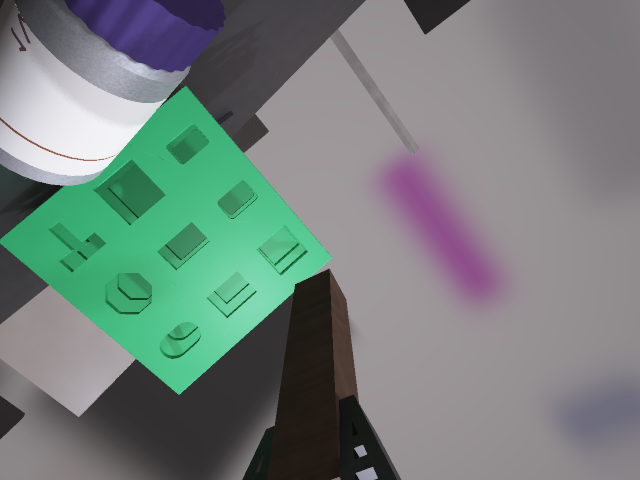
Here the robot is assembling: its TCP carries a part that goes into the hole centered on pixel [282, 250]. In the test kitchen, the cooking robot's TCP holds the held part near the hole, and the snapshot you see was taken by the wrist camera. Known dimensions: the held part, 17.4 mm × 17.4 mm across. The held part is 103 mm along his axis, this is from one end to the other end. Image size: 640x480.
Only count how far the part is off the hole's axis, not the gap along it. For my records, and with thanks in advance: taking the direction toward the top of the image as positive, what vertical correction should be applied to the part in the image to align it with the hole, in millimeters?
+11.3 mm
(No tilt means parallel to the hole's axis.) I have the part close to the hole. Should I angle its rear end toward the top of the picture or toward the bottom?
Top
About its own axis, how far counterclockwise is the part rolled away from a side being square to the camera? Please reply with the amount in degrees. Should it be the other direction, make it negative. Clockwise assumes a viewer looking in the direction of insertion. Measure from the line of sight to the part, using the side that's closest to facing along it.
27
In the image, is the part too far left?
No
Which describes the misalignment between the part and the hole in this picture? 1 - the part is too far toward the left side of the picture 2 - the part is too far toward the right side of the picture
2
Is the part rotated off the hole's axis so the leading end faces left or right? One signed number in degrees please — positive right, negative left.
14
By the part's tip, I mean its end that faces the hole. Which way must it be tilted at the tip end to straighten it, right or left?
left
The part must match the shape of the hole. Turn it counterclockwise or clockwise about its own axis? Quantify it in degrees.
12° counterclockwise
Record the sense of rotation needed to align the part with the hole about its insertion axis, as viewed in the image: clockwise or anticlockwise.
anticlockwise
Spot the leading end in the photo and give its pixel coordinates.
(320, 291)
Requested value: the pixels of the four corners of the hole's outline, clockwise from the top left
(257, 249), (284, 225), (307, 251), (280, 274)
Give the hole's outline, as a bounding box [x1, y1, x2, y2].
[257, 225, 307, 274]
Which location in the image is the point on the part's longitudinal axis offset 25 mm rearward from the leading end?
(320, 321)
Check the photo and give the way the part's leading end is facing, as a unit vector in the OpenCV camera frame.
[0.00, -0.36, 0.93]
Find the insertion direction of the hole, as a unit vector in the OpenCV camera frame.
[-0.24, -0.18, 0.95]
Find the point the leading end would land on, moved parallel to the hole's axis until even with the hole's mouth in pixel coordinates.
(301, 268)
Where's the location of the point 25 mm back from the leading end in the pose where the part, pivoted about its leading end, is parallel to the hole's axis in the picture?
(336, 309)
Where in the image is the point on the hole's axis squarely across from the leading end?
(298, 269)
